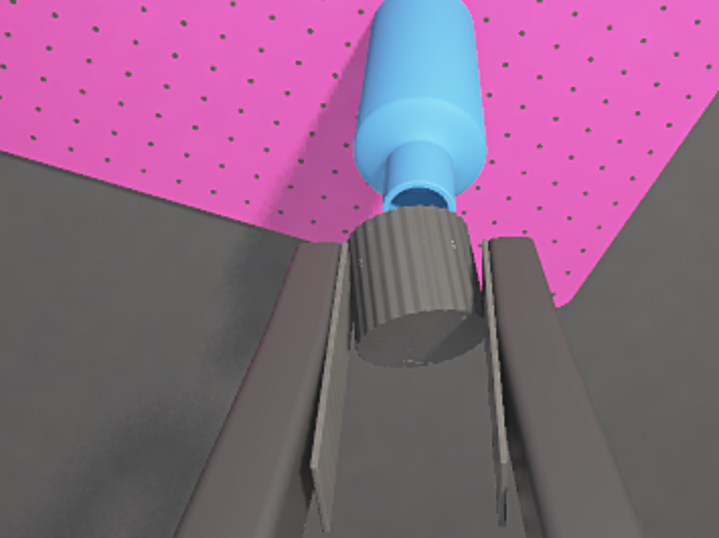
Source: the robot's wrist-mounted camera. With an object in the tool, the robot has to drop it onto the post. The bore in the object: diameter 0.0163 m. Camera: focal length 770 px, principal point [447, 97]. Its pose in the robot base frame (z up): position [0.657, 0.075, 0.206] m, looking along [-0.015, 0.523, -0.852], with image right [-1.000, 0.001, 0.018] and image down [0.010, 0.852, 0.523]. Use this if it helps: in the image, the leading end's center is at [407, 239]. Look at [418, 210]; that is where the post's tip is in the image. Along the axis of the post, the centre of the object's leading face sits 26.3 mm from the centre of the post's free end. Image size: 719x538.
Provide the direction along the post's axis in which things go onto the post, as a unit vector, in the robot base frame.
[0.00, 0.00, -1.00]
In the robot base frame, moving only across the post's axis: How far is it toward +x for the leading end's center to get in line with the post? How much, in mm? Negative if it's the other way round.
-1
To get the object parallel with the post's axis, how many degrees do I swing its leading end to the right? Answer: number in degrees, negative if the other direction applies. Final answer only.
10
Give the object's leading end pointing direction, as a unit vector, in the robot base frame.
[0.15, -0.31, -0.94]
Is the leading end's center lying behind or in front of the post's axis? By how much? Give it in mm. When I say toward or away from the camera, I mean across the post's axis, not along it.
16 mm in front
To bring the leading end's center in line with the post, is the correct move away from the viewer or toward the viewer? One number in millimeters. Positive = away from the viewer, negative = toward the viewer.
16
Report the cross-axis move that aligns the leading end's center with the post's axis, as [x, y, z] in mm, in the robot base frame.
[-1.2, 15.8, 0.0]
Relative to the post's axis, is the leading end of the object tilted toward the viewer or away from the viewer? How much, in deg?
18° toward
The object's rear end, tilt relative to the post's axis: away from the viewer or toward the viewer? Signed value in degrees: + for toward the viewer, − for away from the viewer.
-18
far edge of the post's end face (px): [417, 238]
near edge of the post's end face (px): [419, 181]
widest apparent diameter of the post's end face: 74 px
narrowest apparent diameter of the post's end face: 57 px
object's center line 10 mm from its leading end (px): [416, 293]
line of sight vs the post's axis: 40°
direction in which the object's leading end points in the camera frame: [-0.17, -0.75, 0.64]
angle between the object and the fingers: 20°
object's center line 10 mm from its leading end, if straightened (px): [405, 282]
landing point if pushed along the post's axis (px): [410, 148]
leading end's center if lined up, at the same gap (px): [416, 306]
